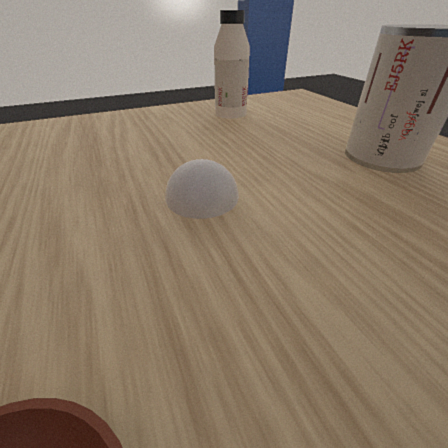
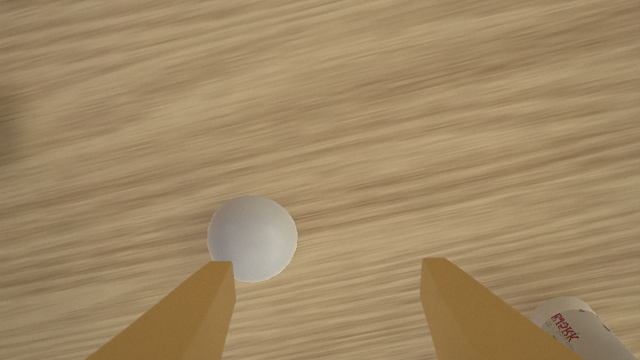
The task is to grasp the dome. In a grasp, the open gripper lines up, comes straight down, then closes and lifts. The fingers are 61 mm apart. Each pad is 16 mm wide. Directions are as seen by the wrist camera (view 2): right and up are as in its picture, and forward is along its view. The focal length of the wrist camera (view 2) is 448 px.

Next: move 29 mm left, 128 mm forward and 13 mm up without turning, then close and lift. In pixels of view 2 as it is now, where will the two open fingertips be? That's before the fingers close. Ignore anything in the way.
(226, 211) and (325, 210)

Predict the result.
A finger hits the dome on the way in.

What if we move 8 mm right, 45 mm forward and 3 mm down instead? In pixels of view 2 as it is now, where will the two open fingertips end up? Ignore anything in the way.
(273, 264) and (416, 262)

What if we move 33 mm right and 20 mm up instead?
(335, 220) and (522, 217)
